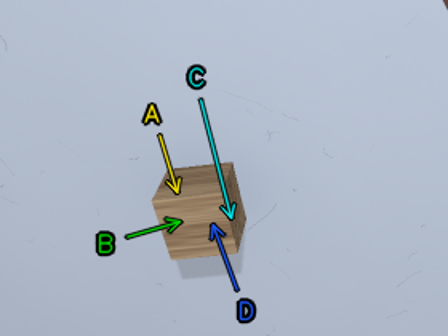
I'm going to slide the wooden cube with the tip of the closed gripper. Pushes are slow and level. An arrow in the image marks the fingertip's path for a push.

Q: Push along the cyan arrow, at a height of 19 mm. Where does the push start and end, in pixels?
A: From [200, 99] to [231, 218]

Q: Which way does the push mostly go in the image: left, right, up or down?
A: down

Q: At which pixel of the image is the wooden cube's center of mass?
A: [202, 210]

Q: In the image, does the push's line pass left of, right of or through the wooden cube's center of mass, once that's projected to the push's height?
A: Right of it

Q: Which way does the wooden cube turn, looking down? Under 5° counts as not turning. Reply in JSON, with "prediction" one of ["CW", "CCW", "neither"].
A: {"prediction": "CW"}
